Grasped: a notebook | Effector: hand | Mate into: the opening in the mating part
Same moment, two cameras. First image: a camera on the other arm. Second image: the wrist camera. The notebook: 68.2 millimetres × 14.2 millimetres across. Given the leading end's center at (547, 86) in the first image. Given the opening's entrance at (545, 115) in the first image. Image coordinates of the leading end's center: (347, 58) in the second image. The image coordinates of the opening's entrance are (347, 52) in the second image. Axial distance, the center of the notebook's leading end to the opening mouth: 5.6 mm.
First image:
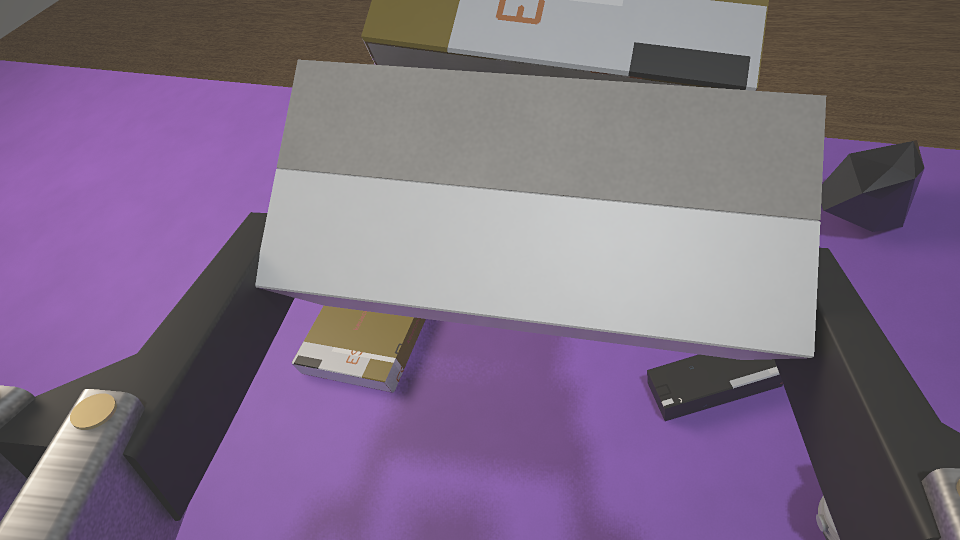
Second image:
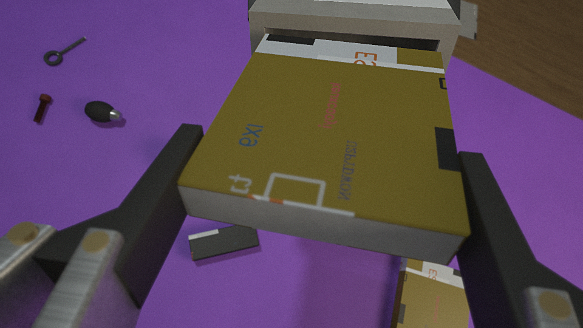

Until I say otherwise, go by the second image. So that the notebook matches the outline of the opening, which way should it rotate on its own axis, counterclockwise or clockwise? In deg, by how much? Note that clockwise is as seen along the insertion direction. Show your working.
Across its leading end, its midline runs from (266, 49) to (434, 68)
Matched to the opening, that would run from (266, 49) to (434, 68)
So it's rolled about 0°
Answer: 0 deg
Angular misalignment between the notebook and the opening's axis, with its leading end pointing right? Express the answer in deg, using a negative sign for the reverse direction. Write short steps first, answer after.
Leading end at (347, 58)
50 mm back along its center line: (330, 139)
If it were straight, that would be at (343, 131)
The difference has a component of 12.9 px left
At about 3.34 px/mm, that's 12.9 / 3.34 = 3.9 mm
Its back end leans asin(3.9 / 50) = 4° that way, so its leading end points right
Answer: +4
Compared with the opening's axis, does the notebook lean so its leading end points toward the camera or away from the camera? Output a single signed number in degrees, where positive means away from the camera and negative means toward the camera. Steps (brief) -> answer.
If it were straight, the notebook would be seen about 25° from end-on
It's seen about 29° from end-on
Its back end leans 29 - 25 = 4° away from the camera, so its leading end points toward the camera
Answer: -4
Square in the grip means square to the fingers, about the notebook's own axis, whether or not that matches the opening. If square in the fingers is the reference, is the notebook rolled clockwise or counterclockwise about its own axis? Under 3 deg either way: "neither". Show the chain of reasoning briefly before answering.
Across its leading end, its midline runs from (266, 49) to (434, 68)
Square in the fingers, that would run from (266, 49) to (434, 68)
So it's rolled about 0°
Answer: neither
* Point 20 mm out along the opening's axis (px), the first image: (558, 14)
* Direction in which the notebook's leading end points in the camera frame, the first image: [-0.21, 0.95, -0.21]
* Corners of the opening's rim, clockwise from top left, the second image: (264, 28), (438, 40), (427, 76), (266, 63)
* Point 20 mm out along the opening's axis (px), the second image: (346, 75)
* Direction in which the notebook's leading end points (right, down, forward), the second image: [0.22, -0.70, 0.68]
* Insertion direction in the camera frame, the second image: [0.14, -0.66, 0.74]
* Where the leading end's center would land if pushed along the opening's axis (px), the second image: (348, 52)
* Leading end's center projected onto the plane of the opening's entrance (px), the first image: (544, 115)
